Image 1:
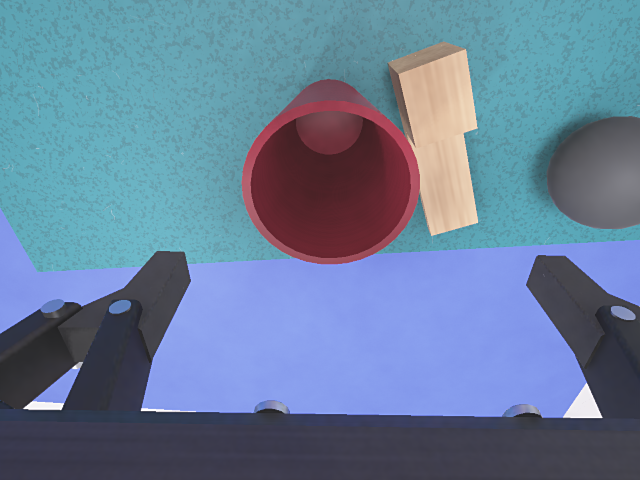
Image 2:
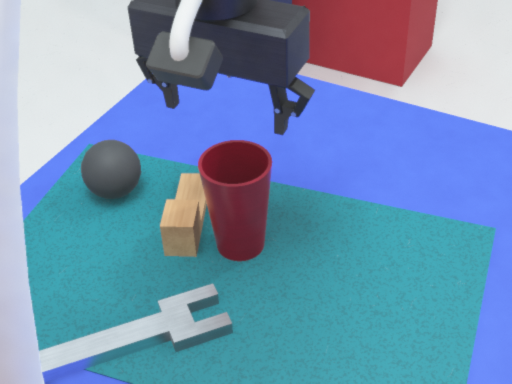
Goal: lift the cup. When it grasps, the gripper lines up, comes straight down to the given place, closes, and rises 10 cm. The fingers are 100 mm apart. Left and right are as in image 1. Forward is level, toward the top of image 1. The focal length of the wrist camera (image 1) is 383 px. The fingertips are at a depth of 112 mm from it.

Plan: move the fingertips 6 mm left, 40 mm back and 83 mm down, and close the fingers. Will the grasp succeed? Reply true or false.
false
